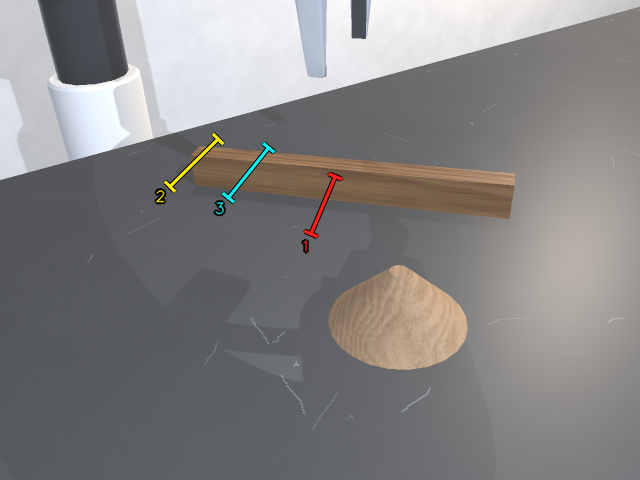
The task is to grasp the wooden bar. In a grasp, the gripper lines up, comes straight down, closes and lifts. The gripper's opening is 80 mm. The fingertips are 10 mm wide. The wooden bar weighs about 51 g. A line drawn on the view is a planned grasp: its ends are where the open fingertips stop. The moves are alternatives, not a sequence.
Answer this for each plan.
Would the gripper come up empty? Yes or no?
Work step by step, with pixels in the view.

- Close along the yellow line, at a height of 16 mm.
Open fingertips: (170, 186) and (218, 139)
Way in: clear.
The fingers overlap it by 8 mm from their tips.
Width at the pads: 16 mm
Once gripped, the pads press on it head-on.
Weight: about 51 g
Center of mass: (344, 179), 108 mm horizontally from the middle of where it's gripped
The pads can hold that.
Answer: No

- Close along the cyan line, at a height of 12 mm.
Open fingertips: (228, 197) and (268, 147)
Way in: clear.
The fingers overlap it by 12 mm from their tips.
Width at the pads: 16 mm
Once gripped, the pads press on it head-on.
Weight: about 51 g
Center of mass: (344, 179), 69 mm horizontally from the middle of where it's gripped
The pads can hold that.
Answer: No
